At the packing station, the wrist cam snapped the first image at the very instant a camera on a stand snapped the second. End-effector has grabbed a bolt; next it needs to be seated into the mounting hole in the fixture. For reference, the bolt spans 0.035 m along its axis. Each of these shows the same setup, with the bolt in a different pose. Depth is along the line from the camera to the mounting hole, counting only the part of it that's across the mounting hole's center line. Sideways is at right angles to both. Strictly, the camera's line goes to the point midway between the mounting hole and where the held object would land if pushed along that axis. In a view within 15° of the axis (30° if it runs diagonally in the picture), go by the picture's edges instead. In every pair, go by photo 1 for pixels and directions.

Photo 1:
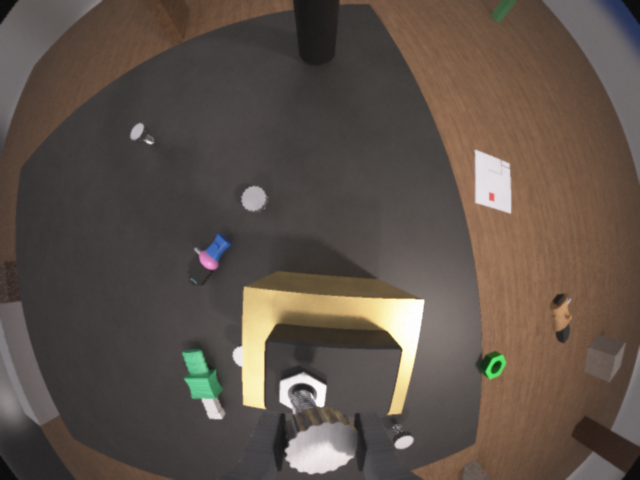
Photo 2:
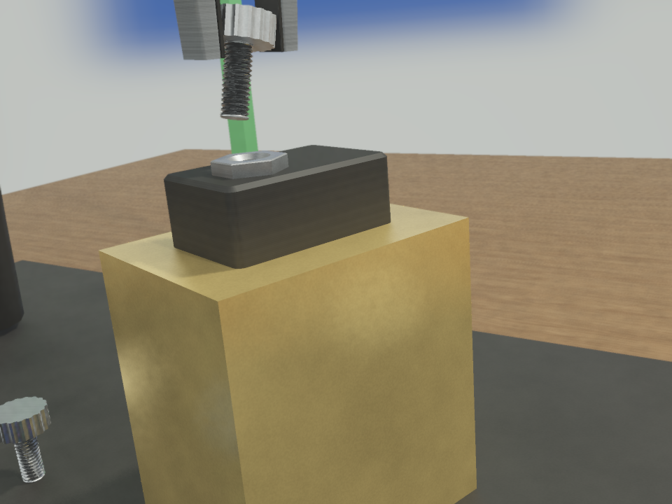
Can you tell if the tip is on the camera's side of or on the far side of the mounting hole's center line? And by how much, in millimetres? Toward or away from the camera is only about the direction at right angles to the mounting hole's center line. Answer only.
camera's side, 6.0 mm
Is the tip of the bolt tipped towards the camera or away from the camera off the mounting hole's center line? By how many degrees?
away, 6°
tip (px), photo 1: [301, 399]

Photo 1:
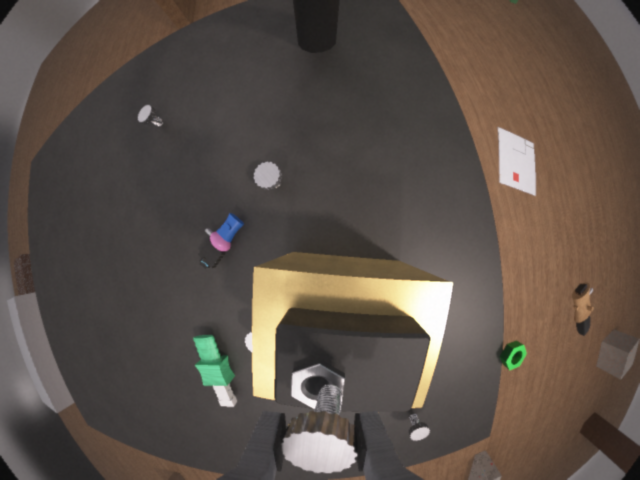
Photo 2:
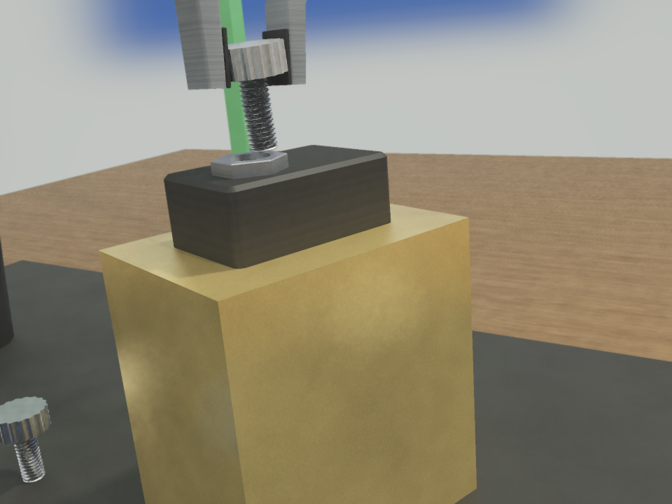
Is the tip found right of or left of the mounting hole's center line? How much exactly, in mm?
right, 6.0 mm
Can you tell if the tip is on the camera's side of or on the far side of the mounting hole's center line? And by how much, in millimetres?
far side, 0.5 mm
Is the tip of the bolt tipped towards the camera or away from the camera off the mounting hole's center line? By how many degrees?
towards, 2°
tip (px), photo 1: [331, 392]

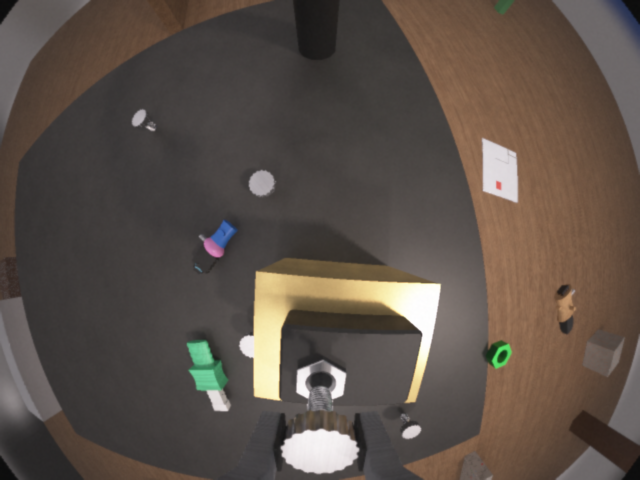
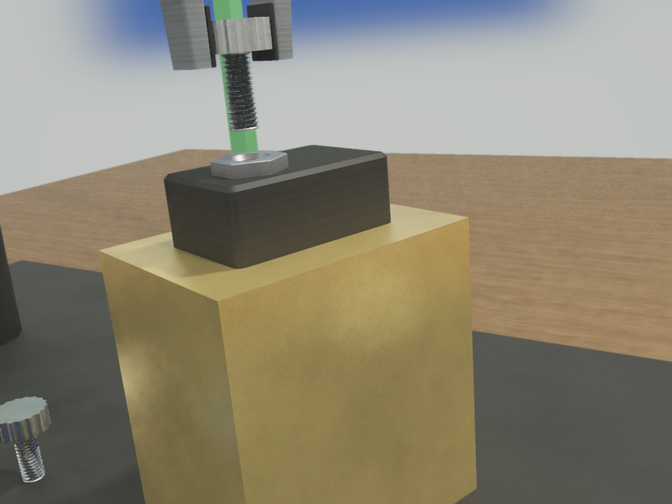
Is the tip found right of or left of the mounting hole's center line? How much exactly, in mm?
left, 0.3 mm
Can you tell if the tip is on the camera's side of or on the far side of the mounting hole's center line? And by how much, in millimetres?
camera's side, 0.3 mm
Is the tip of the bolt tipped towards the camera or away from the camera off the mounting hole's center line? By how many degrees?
0°
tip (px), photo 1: [320, 394]

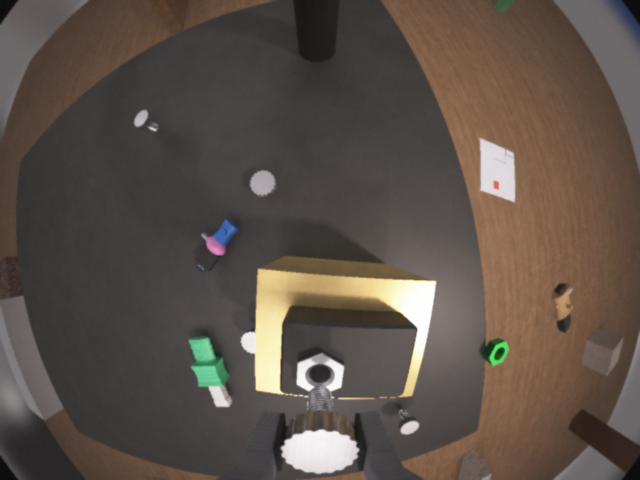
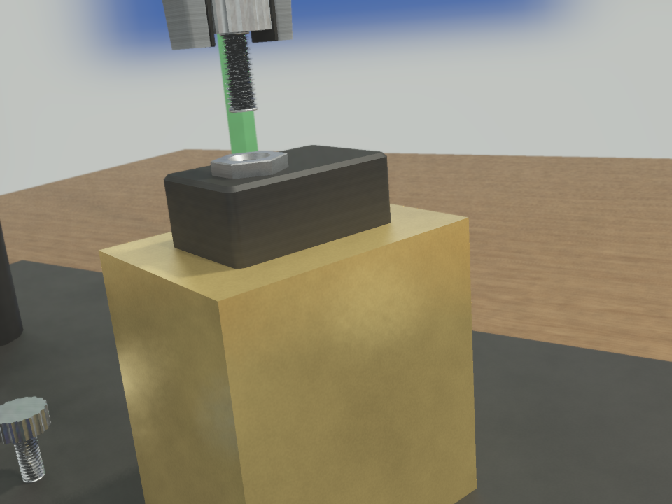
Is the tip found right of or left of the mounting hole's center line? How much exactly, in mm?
0.0 mm
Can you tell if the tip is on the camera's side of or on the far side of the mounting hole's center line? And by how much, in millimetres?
0.0 mm
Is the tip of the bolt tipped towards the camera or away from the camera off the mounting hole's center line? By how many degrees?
0°
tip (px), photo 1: [320, 394]

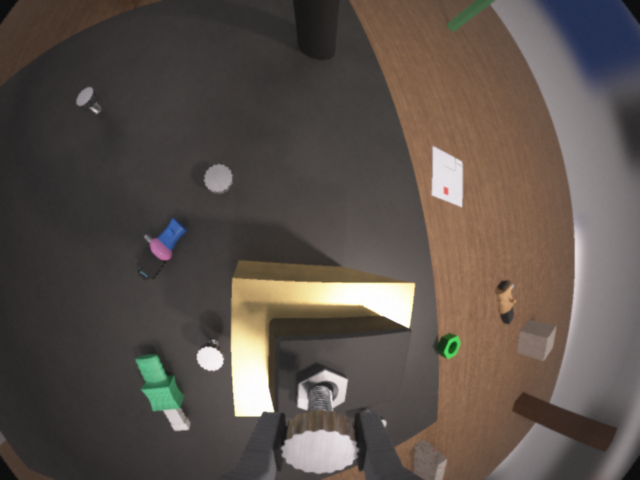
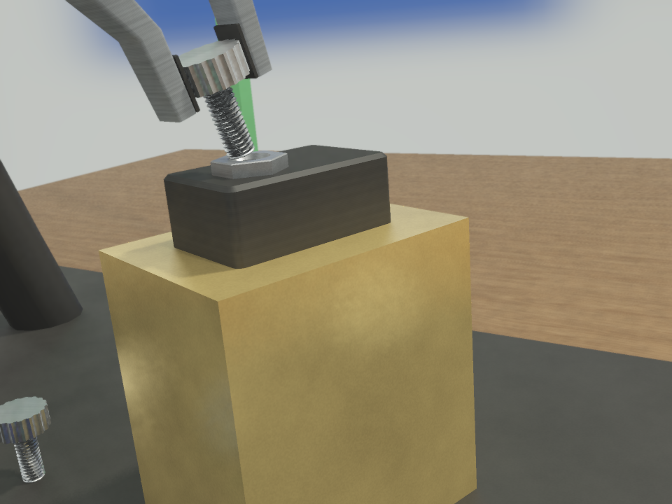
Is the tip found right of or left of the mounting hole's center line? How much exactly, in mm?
left, 1.2 mm
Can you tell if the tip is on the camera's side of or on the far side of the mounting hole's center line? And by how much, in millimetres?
camera's side, 2.0 mm
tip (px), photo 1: [320, 394]

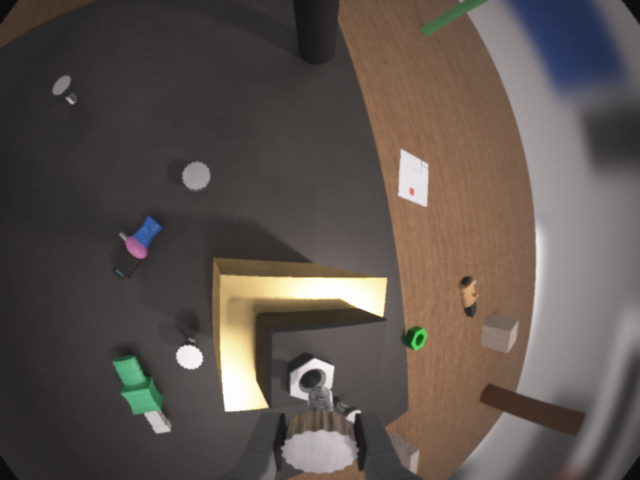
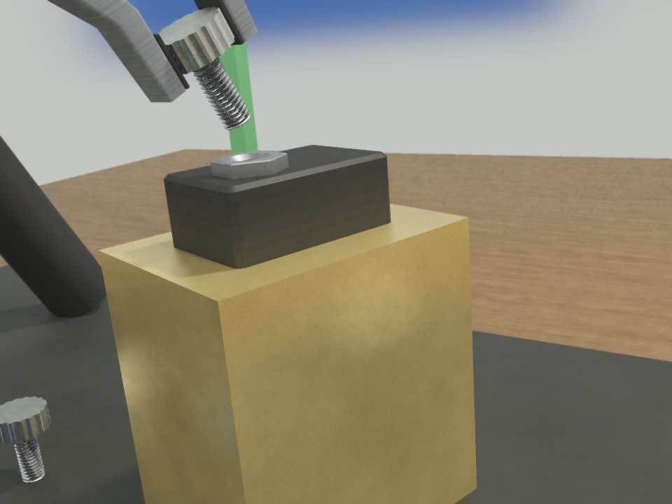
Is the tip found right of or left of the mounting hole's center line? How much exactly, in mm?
left, 1.6 mm
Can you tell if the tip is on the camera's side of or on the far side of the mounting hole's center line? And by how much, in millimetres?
camera's side, 1.8 mm
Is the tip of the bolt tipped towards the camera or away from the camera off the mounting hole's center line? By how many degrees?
away, 15°
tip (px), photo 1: [320, 394]
